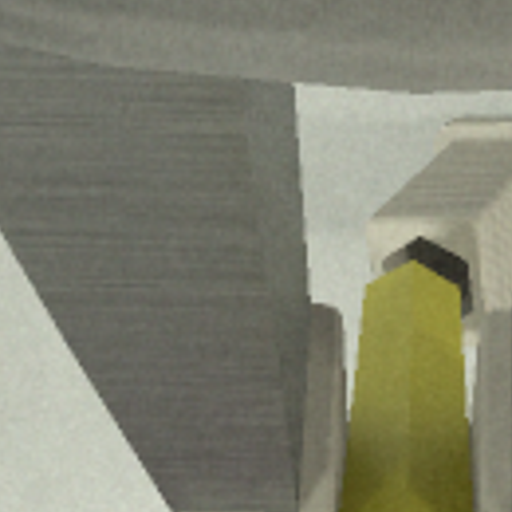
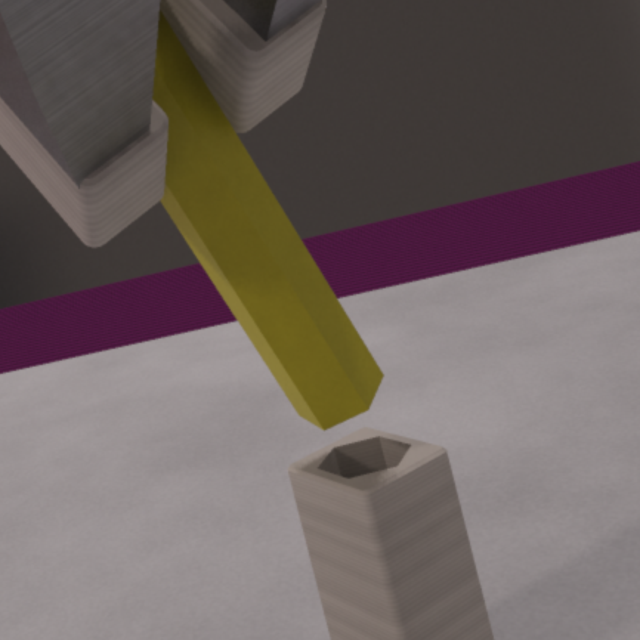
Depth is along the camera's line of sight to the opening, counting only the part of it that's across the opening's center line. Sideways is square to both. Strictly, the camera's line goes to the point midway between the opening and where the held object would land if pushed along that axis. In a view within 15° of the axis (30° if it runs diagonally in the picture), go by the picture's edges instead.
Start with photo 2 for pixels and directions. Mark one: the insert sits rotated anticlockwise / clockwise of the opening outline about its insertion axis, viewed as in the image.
clockwise
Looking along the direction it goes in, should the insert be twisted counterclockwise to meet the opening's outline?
Yes.
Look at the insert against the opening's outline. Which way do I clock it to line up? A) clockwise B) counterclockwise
B
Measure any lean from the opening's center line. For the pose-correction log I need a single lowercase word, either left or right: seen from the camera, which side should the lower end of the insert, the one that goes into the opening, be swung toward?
left
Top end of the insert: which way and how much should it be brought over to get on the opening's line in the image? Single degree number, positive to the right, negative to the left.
15.8°
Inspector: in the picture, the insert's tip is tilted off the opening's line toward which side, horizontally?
Right
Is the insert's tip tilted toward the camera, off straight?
No.
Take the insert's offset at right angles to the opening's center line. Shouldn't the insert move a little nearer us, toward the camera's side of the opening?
No
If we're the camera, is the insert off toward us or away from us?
toward us
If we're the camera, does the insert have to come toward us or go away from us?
away from us
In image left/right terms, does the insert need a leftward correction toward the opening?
No
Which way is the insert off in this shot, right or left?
It's off to the left.
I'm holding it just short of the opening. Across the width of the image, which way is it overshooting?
To the left.
